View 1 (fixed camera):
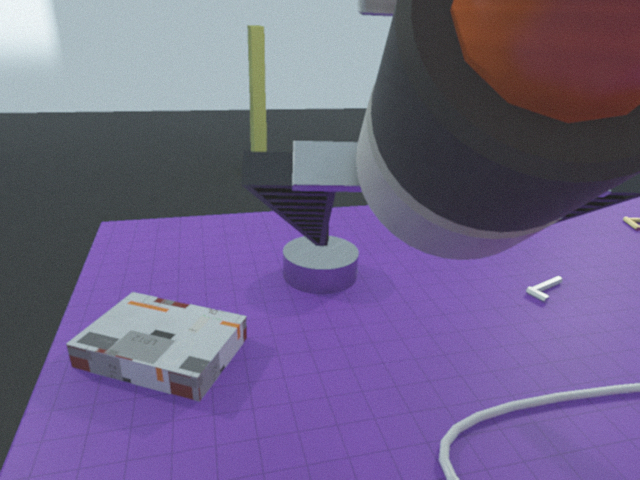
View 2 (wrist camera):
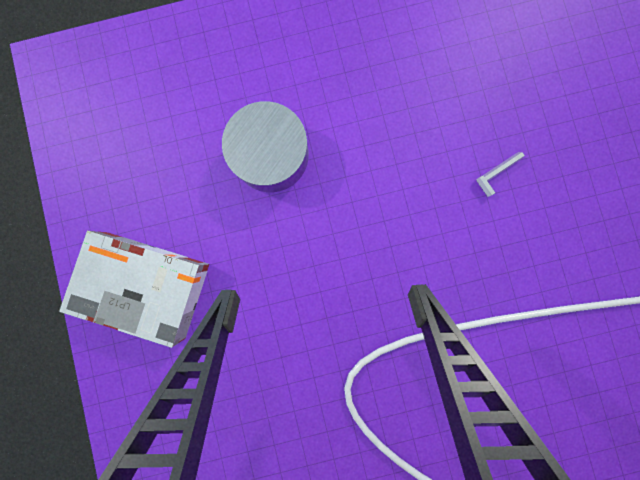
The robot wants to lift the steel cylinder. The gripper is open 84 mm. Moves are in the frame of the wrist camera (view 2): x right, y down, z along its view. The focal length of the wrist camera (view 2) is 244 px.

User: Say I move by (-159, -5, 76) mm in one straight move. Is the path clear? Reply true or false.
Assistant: false

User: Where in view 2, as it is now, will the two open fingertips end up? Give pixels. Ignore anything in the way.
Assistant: (71, 267) and (175, 264)

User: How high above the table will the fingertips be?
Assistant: 9 mm

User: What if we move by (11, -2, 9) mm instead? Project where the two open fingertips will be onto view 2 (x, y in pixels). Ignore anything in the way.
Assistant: (265, 286) and (423, 282)

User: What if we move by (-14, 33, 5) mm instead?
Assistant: (214, 356) and (378, 352)

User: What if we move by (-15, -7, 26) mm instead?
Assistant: (228, 273) and (368, 269)

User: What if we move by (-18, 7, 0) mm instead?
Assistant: (201, 308) and (372, 303)

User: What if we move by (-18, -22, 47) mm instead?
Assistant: (235, 247) and (358, 243)

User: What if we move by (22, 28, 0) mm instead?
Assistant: (282, 351) and (453, 347)

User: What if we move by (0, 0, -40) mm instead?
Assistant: (197, 321) and (454, 314)
